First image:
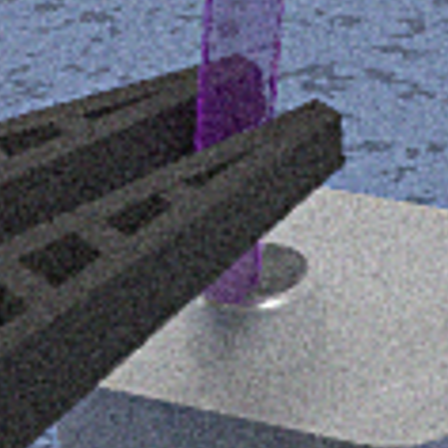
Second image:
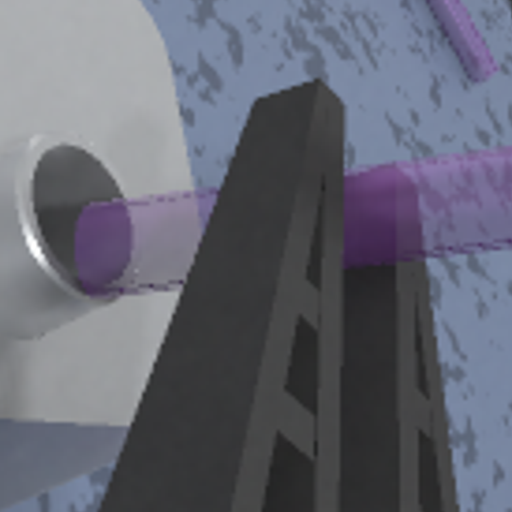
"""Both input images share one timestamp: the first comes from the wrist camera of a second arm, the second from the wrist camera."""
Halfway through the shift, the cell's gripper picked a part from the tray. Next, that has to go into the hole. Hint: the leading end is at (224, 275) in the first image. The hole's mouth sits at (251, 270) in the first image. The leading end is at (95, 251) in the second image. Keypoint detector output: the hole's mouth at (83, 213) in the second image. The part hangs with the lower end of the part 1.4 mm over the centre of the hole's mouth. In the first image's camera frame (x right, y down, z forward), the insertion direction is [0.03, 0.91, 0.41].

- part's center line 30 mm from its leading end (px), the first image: (239, 69)
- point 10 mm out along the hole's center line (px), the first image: (243, 189)
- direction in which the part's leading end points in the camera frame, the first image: [-0.13, 0.74, 0.66]
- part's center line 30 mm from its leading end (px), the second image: (443, 205)
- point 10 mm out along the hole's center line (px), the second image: (174, 167)
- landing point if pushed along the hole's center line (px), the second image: (82, 257)
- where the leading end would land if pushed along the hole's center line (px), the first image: (225, 286)
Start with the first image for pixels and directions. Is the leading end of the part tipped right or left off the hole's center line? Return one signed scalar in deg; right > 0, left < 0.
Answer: -7
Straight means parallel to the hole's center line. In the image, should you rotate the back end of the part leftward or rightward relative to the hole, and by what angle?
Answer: Leftward, 7°
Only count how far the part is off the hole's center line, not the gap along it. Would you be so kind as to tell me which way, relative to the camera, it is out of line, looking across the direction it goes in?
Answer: Toward the camera
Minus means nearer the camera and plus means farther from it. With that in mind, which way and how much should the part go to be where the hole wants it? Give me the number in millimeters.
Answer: +3 mm
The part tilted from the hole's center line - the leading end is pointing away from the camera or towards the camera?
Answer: away
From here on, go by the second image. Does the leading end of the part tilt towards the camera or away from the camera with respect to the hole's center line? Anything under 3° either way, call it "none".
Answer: towards
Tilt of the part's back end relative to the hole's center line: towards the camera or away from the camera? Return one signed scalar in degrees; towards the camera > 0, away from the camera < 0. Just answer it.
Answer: -10
